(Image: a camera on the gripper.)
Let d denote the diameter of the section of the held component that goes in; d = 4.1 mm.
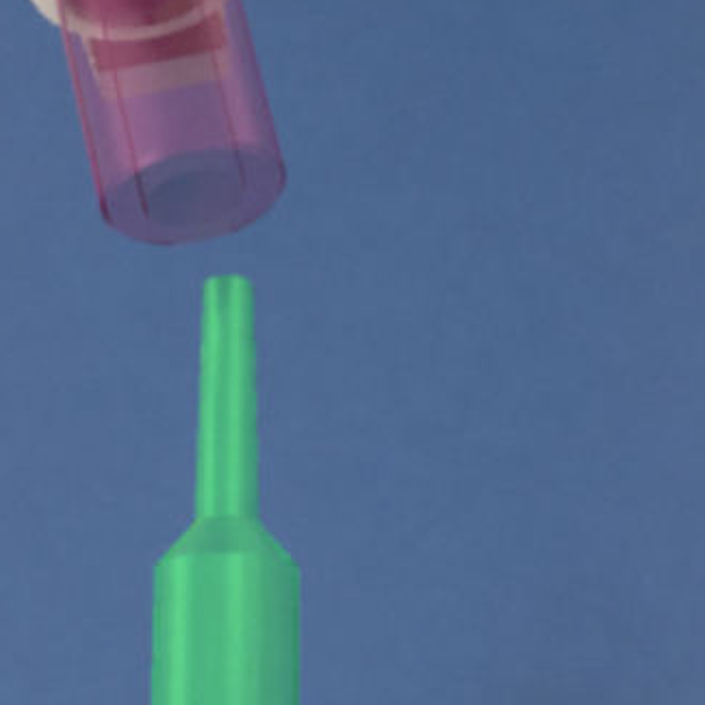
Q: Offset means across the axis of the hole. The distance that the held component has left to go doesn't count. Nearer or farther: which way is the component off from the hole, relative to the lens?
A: Farther
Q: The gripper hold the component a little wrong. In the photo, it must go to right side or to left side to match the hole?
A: Left side
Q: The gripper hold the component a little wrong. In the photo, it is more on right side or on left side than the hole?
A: Right side
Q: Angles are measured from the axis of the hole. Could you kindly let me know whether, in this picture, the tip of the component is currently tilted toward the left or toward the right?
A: The tip is tilted toward the right.
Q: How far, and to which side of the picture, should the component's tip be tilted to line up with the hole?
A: 13° to the left
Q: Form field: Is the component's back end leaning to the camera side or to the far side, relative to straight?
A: The back end leans 4° to the far side.
